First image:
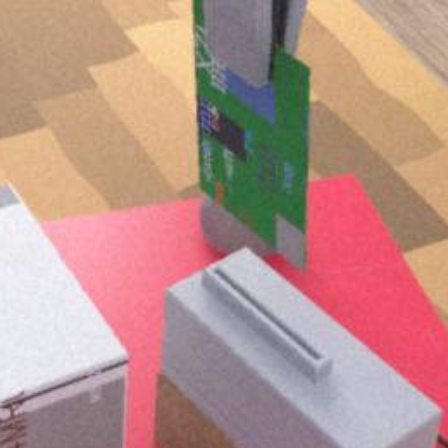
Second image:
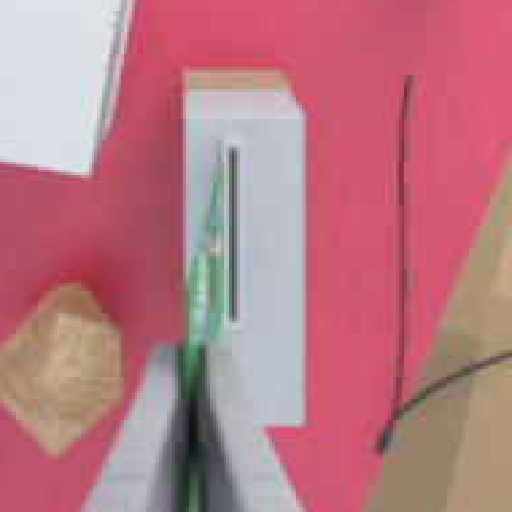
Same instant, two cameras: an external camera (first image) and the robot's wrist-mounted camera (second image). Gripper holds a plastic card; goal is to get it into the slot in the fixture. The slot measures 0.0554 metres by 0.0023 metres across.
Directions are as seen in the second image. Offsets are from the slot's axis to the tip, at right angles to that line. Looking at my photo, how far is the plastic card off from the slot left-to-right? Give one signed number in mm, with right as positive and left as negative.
-4 mm
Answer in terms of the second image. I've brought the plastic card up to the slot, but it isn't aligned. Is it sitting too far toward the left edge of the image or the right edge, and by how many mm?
The left edge, 4 mm
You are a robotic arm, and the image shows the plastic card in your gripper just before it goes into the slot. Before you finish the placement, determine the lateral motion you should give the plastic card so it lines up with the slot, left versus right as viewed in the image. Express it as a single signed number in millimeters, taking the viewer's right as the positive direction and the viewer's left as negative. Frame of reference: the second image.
+4 mm
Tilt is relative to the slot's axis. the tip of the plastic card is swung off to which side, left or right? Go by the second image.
right
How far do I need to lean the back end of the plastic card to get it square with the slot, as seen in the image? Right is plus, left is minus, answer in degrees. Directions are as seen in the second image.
6°
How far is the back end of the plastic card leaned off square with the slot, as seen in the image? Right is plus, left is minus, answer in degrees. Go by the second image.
-6°
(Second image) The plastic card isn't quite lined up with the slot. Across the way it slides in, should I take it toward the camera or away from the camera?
away
